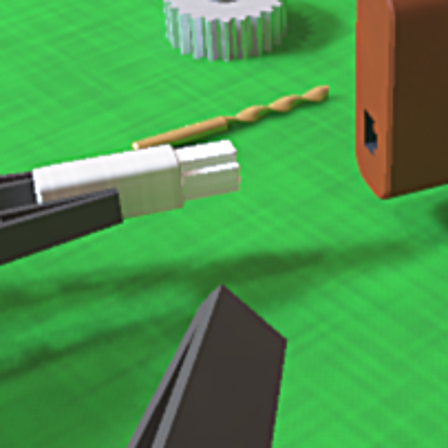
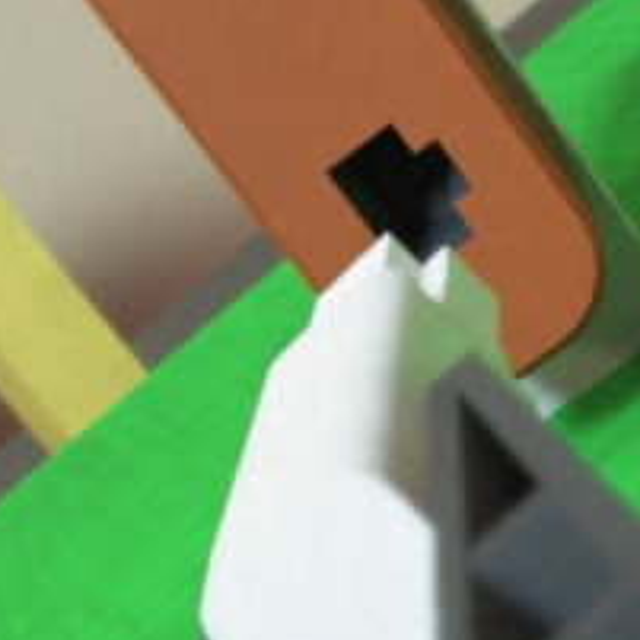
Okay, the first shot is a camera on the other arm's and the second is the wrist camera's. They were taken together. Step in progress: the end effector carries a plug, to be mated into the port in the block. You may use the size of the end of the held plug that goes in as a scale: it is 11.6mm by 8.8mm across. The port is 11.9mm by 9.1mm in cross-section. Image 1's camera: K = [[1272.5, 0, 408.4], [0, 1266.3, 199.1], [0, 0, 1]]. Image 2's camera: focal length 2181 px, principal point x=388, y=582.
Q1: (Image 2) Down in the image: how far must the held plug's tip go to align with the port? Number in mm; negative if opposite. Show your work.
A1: Tip at x=414, y=326, port at x=400, y=203
Gap along the axis ≈ 38.5 mm
Pushed straight in, it lands at x=408, y=203
Its miss has a component of 0.3 px down in the image
Scale that way ≈ 11.82 px/mm
Offset = 0.3 / 11.82 = 0.0 mm
Final answer: 0.0

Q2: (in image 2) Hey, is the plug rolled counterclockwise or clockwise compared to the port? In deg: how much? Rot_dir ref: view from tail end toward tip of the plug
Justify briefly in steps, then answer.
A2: Across its tip, its midline runs from x=353, y=266 to x=473, y=385
Matched to the port, that would run from x=362, y=258 to x=464, y=392
So it's rolled about 8° counterclockwise
Final answer: 8 deg counterclockwise

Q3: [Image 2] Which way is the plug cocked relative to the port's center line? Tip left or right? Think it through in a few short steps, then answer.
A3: Tip at x=414, y=326
30 mm back along its center line: x=393, y=485
If it were straight, that would be at x=420, y=472
The difference has a component of 26.7 px left
At about 18.22 px/mm, that's 26.7 / 18.22 = 1.5 mm
Its tail end leans asin(1.5 / 30) = 3° that way, so its tip points right
Final answer: Right

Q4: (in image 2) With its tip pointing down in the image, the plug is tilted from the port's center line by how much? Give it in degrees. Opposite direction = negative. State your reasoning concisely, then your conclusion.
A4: Tip at x=414, y=326
30 mm back along its center line: x=393, y=485
If it were straight, that would be at x=420, y=472
The difference has a component of 13.7 px down in the image
At about 17.21 px/mm, that's 13.7 / 17.21 = 0.8 mm
Its tail end leans asin(0.8 / 30) = 2° that way, so its tip points up in the image
Final answer: -2

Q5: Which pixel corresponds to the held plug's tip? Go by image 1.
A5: x=234, y=165

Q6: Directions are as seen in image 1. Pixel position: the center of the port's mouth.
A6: x=369, y=132

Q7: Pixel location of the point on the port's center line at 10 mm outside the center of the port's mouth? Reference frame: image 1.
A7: x=335, y=140

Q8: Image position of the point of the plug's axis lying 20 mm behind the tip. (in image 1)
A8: x=158, y=179

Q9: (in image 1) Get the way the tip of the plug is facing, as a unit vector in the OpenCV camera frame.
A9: [0.93, -0.19, 0.33]

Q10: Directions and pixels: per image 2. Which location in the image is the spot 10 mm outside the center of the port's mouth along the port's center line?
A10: x=401, y=230

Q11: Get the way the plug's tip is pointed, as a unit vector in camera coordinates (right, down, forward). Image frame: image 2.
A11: [0.05, -0.40, 0.92]

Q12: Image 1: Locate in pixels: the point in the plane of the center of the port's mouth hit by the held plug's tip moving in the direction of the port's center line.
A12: x=369, y=135
